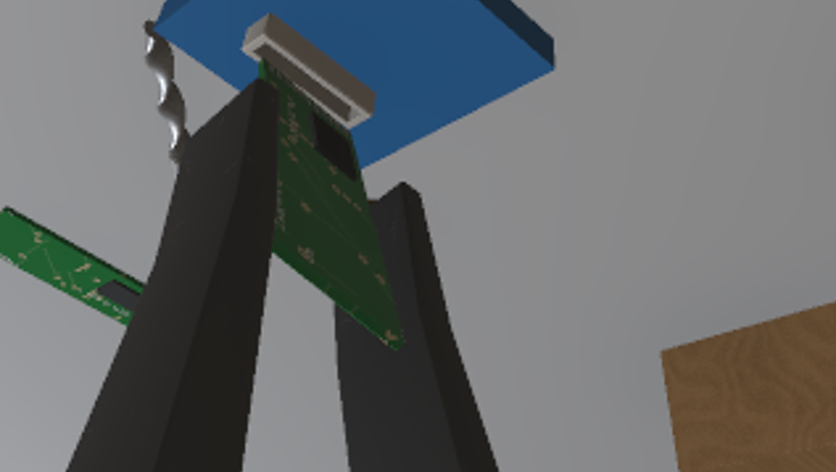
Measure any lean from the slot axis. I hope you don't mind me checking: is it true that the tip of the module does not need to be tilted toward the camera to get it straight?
No
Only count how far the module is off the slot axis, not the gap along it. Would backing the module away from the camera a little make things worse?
Yes
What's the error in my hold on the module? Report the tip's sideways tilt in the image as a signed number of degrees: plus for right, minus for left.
-8°
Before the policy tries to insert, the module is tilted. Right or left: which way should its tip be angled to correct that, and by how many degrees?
Right, 8 degrees
